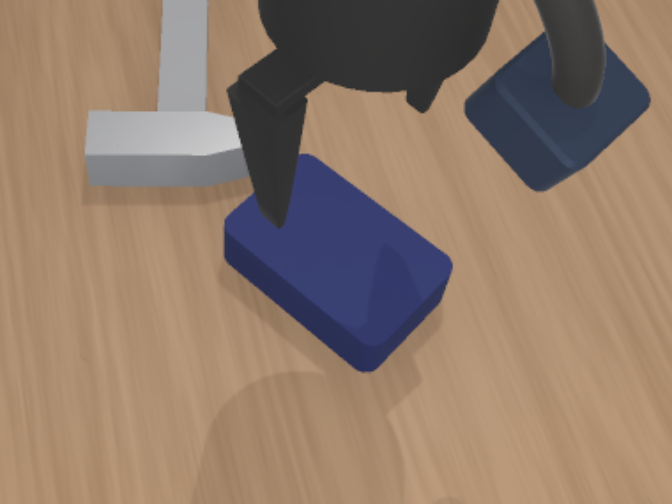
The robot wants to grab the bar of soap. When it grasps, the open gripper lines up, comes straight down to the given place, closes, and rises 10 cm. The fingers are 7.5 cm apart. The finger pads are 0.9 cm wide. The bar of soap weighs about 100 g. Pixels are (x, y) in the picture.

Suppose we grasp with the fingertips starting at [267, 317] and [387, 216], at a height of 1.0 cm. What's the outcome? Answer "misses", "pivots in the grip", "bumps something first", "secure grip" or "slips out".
secure grip
